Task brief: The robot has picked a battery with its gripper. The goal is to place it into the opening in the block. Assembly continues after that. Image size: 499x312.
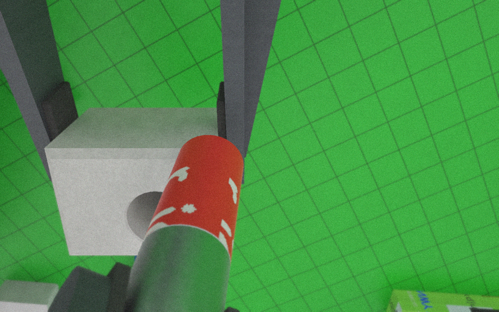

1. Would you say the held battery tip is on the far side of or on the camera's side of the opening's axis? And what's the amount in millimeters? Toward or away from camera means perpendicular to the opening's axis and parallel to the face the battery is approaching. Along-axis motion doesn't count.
Camera's side, 19 mm

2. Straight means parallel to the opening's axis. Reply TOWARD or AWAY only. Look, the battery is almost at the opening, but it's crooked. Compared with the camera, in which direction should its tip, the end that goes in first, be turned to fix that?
AWAY

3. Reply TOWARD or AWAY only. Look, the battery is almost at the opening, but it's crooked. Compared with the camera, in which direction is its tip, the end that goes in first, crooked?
TOWARD

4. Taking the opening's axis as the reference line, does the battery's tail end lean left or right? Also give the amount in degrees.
Left, 1 deg

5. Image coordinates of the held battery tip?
(210, 163)

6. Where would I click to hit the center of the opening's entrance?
(158, 219)

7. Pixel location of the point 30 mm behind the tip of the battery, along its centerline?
(183, 266)

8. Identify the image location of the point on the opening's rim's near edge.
(165, 193)

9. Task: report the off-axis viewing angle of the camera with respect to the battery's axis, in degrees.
33 deg

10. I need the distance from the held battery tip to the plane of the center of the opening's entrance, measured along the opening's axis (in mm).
1 mm

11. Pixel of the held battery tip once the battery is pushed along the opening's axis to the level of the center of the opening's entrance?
(211, 160)

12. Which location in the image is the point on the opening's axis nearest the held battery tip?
(156, 222)

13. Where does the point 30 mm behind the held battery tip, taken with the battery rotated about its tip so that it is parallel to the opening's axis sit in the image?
(192, 251)
